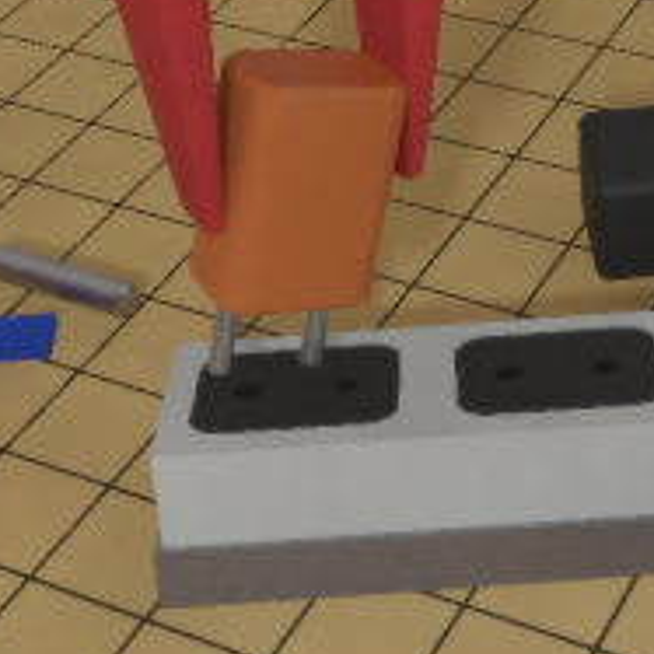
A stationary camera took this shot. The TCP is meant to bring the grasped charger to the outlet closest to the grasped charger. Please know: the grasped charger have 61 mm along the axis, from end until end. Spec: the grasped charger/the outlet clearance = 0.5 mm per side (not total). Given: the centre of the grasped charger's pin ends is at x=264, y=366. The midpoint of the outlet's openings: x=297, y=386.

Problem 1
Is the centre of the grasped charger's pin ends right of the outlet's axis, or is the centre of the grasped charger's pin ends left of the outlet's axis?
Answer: left

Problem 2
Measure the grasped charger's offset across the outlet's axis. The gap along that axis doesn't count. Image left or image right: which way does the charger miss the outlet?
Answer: Image left

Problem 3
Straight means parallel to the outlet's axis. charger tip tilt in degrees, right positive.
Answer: -14.7

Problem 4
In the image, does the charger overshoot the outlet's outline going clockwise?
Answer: No.

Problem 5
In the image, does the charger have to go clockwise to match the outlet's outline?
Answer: Yes.

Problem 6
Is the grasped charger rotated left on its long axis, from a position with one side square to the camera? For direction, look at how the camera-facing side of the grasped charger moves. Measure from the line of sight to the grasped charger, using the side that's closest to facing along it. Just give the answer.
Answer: no

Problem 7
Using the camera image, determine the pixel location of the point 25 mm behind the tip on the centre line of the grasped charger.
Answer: x=285, y=248

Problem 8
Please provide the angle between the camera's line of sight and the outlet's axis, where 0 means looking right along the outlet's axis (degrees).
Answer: 61.2

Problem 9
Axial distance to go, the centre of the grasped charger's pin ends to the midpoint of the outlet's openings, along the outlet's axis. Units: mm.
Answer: 7.4 mm

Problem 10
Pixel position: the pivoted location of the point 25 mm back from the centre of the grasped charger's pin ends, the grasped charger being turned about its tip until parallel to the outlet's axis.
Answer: x=250, y=247

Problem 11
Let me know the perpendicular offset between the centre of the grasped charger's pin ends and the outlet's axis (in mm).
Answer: 6.9
